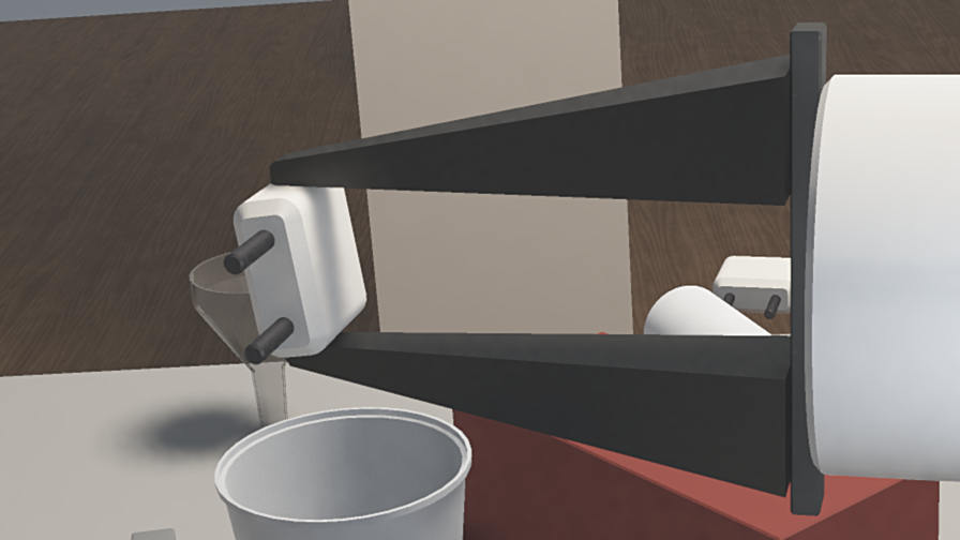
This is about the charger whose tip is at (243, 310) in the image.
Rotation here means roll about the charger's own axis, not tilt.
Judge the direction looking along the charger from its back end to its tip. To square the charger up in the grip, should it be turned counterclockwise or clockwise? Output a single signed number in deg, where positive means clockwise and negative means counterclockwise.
-8

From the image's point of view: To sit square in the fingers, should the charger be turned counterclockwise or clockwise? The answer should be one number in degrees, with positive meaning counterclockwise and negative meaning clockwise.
-8
